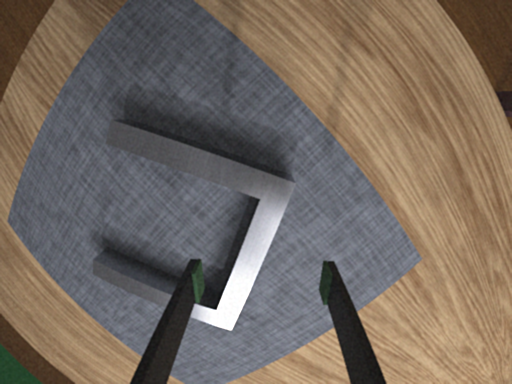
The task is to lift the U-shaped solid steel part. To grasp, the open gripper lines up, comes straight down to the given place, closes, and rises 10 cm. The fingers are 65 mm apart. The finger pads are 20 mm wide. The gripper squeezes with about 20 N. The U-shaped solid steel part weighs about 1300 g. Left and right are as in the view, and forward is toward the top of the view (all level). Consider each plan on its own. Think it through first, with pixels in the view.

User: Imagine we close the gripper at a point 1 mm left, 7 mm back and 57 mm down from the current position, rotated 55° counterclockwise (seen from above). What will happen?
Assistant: Open fingertips: [237, 268] and [287, 207]
Their height above the table: 7 mm
Way in: a finger hits the U-shaped solid steel part at [283, 212].
Answer: A finger hits the U-shaped solid steel part on the way in.

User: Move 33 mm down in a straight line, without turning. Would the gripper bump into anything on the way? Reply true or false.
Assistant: Path of the gripper's tip: [261, 276] to [262, 247]
Height above the table: 64 mm to 31 mm
Nothing is in the way.
Answer: false
